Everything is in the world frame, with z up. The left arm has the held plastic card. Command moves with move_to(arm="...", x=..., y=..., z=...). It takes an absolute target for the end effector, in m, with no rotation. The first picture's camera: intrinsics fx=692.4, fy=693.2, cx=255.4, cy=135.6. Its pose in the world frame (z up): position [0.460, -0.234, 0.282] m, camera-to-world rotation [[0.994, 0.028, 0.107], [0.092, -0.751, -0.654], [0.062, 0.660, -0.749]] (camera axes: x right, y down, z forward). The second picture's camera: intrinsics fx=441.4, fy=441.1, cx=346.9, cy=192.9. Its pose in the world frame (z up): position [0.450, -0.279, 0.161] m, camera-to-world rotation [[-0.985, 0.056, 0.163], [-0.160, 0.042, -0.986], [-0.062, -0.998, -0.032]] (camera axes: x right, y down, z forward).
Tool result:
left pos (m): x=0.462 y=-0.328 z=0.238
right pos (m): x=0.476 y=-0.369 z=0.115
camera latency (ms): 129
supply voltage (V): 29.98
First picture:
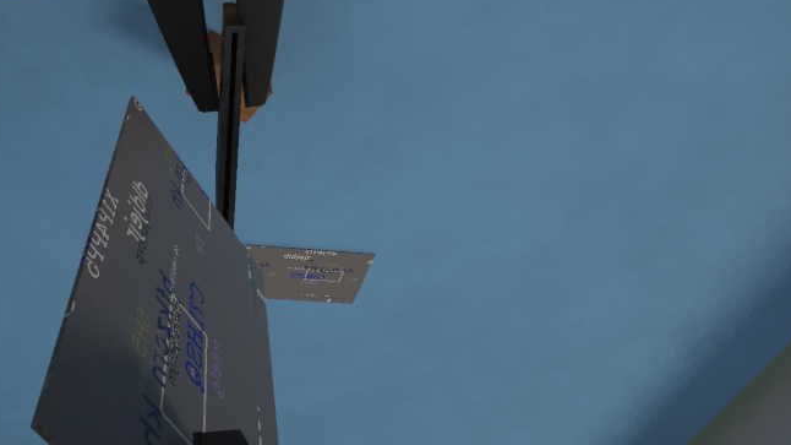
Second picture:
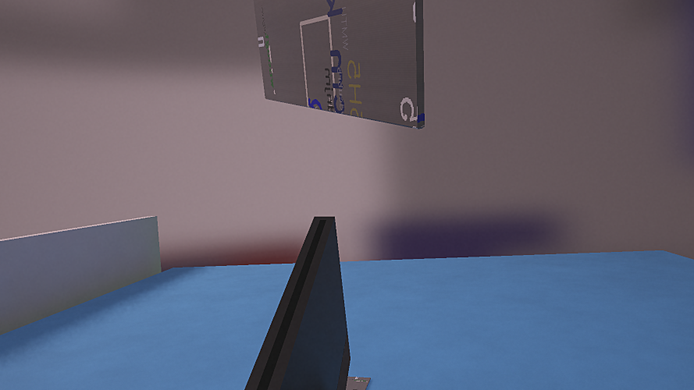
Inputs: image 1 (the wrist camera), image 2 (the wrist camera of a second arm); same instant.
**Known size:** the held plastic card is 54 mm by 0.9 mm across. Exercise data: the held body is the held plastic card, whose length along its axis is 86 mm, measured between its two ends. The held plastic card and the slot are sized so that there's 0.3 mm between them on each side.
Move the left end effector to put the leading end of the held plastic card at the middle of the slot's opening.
move_to(arm="left", x=0.470, y=-0.338, z=0.207)

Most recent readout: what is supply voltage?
29.98 V
